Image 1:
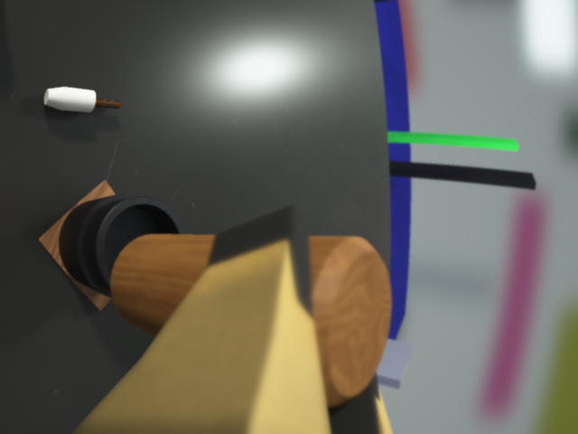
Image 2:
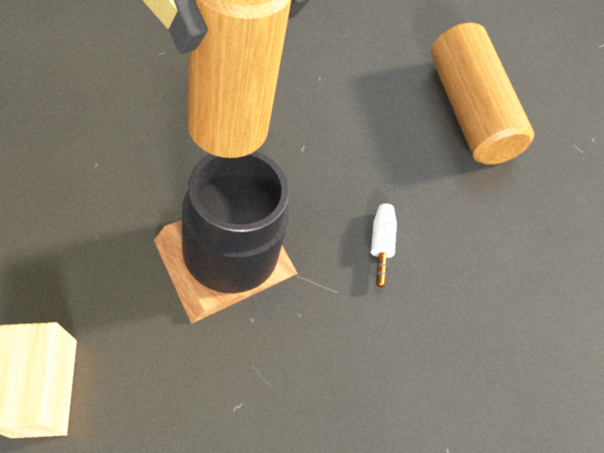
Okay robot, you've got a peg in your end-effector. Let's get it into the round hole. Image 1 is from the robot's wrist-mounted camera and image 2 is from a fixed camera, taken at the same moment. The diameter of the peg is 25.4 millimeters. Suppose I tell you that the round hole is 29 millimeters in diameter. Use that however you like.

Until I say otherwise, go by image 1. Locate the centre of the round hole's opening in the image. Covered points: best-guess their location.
(145, 249)
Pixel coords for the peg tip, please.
(151, 282)
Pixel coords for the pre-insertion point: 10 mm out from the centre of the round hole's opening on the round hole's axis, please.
(160, 250)
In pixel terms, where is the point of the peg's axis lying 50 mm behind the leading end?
(312, 316)
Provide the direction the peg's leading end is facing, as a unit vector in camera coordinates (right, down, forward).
[-0.80, 0.03, 0.61]
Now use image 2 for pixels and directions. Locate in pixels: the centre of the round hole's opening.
(239, 187)
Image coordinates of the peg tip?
(227, 129)
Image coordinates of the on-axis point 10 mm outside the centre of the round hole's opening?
(241, 170)
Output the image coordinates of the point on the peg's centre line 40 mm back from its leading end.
(236, 35)
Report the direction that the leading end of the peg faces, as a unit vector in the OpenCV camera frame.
[-0.16, 0.51, 0.85]
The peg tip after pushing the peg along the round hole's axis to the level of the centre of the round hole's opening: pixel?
(224, 163)
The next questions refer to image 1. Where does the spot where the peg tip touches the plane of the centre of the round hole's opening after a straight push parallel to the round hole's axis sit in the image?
(123, 274)
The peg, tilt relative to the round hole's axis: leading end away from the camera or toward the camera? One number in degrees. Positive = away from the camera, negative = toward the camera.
0
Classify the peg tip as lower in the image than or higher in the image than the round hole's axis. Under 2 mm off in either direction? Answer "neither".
lower
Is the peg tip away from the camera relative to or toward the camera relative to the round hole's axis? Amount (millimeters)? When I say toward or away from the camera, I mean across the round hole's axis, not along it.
toward, 6 mm
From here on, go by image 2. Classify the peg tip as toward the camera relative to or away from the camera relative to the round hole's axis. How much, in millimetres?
away, 9 mm
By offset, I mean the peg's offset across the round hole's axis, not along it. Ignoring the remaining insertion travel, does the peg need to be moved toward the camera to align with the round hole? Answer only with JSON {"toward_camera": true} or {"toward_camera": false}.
{"toward_camera": true}
